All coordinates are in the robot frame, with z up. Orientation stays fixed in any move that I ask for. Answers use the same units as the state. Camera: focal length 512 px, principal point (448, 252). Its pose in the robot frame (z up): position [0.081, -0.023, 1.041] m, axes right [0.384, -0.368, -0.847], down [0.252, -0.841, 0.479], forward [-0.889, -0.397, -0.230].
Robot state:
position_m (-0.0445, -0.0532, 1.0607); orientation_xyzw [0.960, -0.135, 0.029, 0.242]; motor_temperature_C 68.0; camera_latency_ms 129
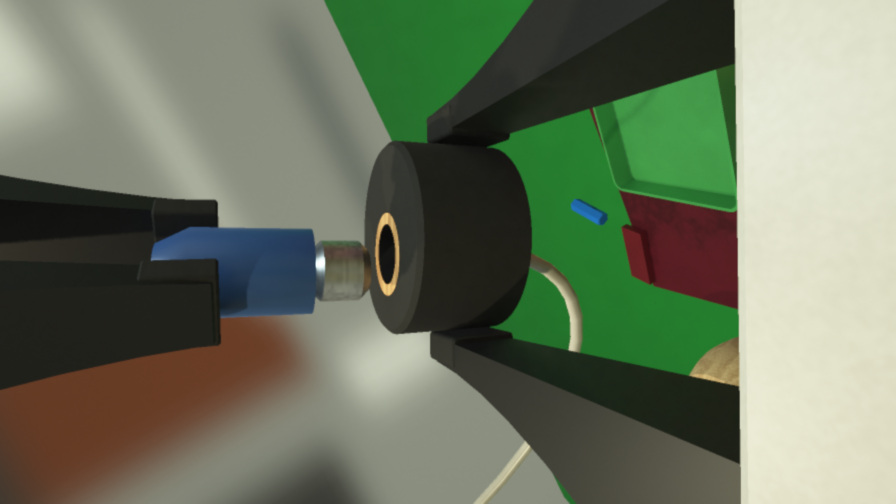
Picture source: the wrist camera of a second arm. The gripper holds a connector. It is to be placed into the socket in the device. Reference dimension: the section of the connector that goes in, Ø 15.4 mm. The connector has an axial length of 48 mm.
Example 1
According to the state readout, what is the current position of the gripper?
(-0.0445, -0.0532, 1.0607)
